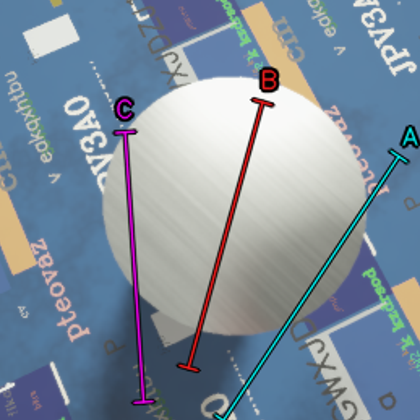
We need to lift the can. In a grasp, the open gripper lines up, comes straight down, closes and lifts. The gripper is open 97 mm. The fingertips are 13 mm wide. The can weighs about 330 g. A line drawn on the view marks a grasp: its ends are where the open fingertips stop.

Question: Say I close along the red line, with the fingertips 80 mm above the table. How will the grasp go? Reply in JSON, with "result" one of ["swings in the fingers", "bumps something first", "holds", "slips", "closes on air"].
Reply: {"result": "holds"}
